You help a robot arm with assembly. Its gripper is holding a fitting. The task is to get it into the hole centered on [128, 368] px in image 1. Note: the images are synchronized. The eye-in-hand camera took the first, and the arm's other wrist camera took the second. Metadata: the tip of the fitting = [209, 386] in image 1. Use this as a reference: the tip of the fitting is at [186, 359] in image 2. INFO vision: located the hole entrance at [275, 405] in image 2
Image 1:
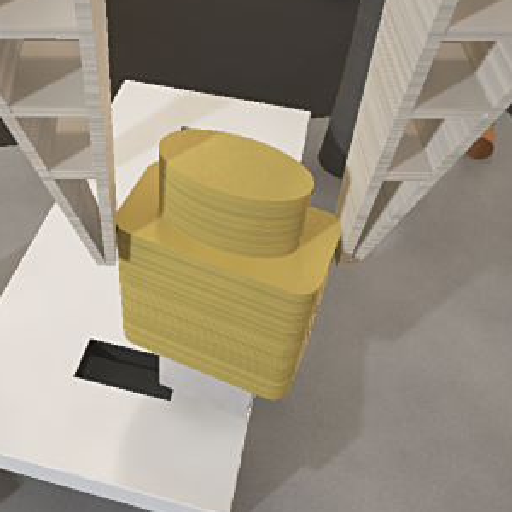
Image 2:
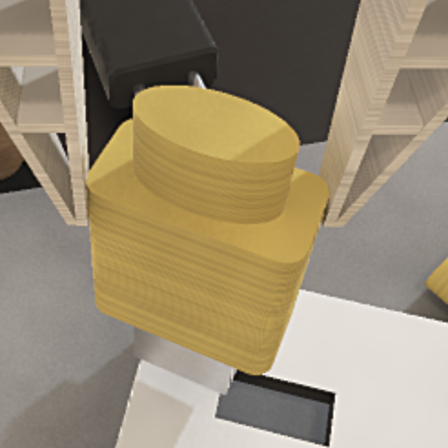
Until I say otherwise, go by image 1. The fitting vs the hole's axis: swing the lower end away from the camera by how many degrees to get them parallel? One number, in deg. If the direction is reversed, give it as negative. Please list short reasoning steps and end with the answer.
Lower end at [209, 386]
50 mm back along its center line: [223, 263]
If it were straight, that would be at [227, 245]
The difference has a component of 16.9 px closer to the camera
At about 3.71 px/mm, that's 16.9 / 3.71 = 4.6 mm
Its top leans asin(4.6 / 50) = 5° that way, so its lower end points farther from the camera
So: -5
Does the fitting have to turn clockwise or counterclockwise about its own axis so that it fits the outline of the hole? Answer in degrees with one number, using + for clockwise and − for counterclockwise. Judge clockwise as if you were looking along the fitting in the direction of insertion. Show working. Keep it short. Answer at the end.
Across its lower end, its midline runs from [169, 369] to [250, 403]
Matched to the hole, that would run from [166, 375] to [252, 396]
So it's rolled about 10° clockwise
So: -10
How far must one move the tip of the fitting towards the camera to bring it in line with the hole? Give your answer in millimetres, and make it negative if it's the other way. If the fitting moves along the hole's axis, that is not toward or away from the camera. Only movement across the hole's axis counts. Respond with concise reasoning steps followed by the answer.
Image 1: lower end at [209, 386], hole at [128, 368]
Image 2: lower end at [186, 359], hole at [275, 405]
Let g be the gap along the axis, d the offset away from image 1's camera, and s the offset to the right in image 1
s ≈ 20.8 mm
In image 1 it looks -4.7 mm out along the axis: 0.56 g + 0.82 d - 0.08 s = -4.7
In image 2 it looks 1.0 mm out along the axis: 0.35 g - 0.86 d - 0.37 s = 1.0
Solving: g = 5.9 mm, d = -7.7 mm
So: -7.7
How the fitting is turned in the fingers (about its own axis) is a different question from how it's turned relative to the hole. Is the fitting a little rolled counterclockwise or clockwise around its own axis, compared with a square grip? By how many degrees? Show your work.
Across its lower end, its midline runs from [169, 369] to [250, 403]
Square in the fingers, that would run from [165, 385] to [252, 386]
So it's rolled about 25° clockwise
So: 25° clockwise
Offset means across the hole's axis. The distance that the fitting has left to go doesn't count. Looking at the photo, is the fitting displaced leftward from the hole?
No
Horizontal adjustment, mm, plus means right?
-20.8 mm
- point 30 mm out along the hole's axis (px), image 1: [127, 294]
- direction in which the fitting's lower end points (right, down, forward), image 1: [0.00, 0.66, 0.76]
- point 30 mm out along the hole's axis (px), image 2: [295, 354]
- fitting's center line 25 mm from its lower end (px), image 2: [193, 301]
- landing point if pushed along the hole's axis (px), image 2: [185, 368]
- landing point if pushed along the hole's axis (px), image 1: [207, 399]
